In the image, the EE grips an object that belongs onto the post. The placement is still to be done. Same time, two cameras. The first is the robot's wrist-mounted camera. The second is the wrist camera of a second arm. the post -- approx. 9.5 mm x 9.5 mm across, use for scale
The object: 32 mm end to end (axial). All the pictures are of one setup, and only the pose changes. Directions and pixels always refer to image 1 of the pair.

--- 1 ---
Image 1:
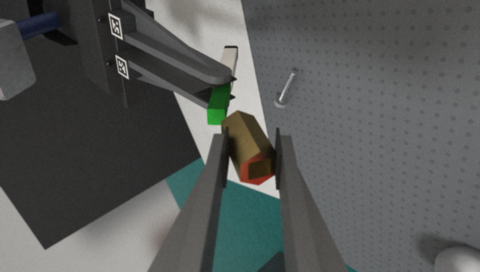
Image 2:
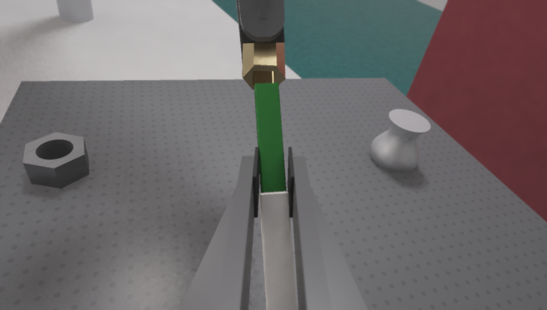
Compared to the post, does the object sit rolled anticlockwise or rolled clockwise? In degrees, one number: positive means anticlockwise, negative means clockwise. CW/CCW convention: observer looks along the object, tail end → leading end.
1
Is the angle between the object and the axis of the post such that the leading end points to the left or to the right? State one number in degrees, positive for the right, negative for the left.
-20
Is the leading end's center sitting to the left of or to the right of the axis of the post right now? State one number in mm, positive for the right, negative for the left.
11.4
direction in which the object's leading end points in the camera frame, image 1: [-0.29, -0.58, 0.76]

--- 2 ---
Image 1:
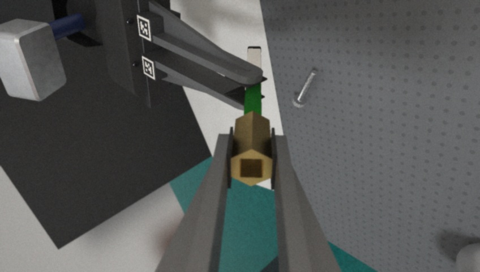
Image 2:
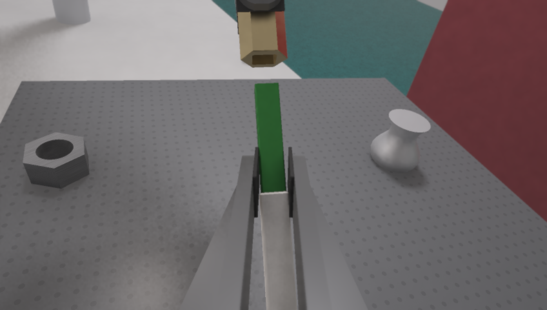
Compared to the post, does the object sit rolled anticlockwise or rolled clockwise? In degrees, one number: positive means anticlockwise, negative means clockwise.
0
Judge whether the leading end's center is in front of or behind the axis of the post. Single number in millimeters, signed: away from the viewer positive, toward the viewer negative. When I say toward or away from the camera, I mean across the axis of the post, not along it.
0.0
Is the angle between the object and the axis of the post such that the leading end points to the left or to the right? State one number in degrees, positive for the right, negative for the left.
0
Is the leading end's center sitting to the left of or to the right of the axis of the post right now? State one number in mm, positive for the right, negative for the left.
0.0
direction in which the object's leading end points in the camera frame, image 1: [0.05, -0.54, 0.84]

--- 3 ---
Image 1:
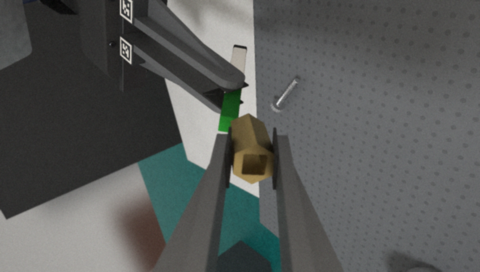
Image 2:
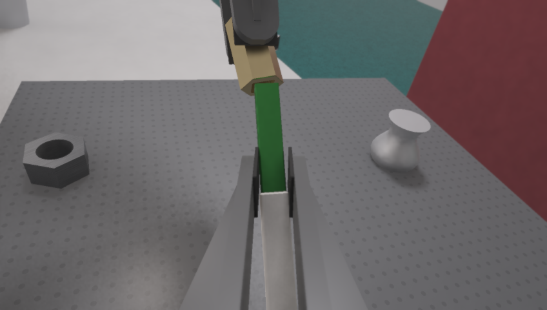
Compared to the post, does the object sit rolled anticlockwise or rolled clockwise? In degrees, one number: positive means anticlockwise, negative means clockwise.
4
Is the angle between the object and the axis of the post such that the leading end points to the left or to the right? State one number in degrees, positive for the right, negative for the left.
-7
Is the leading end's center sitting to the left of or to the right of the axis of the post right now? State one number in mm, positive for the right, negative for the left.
9.6
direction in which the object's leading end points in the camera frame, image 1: [-0.08, -0.45, 0.89]

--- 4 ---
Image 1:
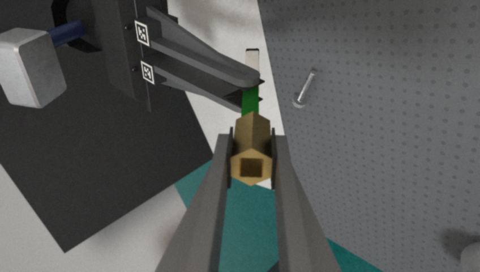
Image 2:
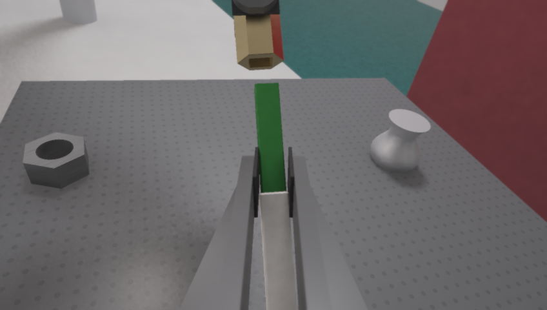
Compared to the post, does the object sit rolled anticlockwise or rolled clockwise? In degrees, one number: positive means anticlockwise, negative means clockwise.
-1
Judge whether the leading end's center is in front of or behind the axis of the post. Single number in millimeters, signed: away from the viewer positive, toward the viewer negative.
-1.4
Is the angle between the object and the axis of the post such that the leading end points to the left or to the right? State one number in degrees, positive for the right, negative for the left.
1
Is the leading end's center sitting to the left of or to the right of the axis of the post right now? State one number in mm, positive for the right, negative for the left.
1.6
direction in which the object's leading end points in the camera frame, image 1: [0.06, -0.53, 0.85]
